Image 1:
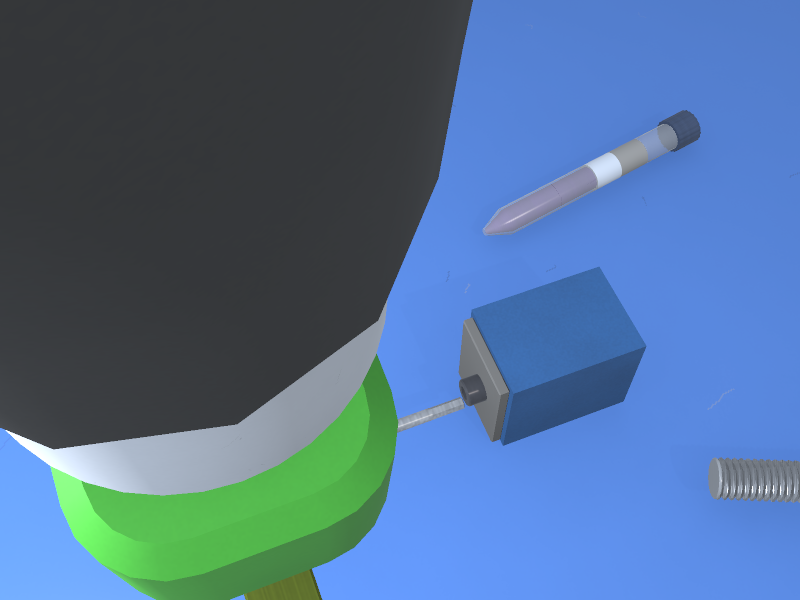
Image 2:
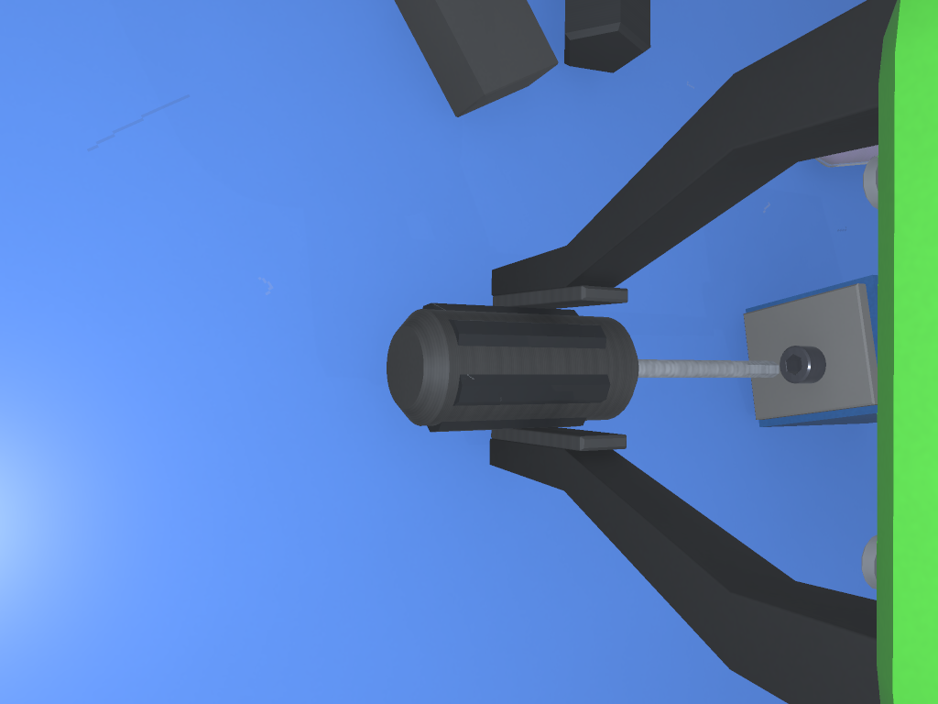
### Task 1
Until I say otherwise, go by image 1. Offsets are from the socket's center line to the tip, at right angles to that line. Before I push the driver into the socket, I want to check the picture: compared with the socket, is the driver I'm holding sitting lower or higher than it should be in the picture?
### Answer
lower
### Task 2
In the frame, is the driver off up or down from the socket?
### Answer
down
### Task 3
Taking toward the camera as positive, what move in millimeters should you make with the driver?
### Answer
4.8 mm
